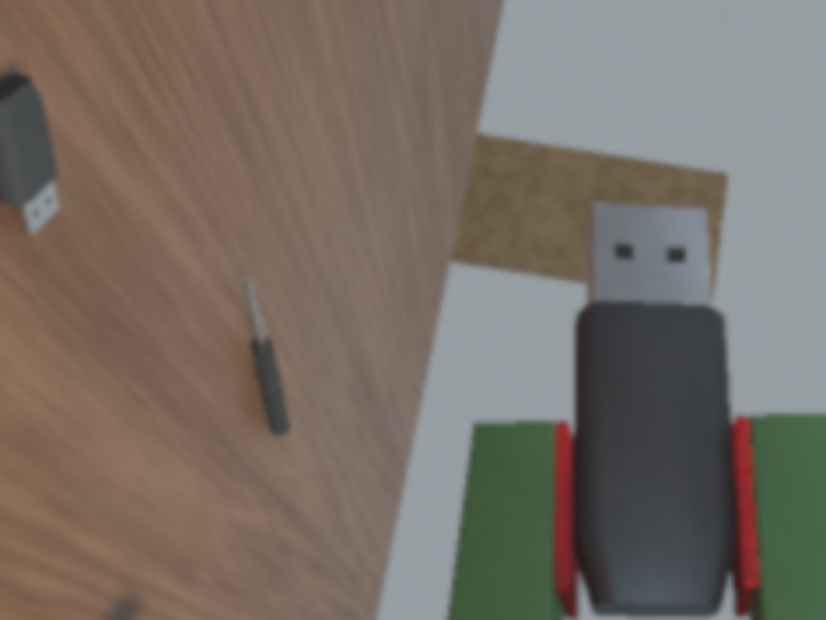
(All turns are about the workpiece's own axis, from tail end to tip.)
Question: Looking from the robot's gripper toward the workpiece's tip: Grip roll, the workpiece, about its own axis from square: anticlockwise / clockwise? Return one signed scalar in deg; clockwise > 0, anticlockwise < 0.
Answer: 10
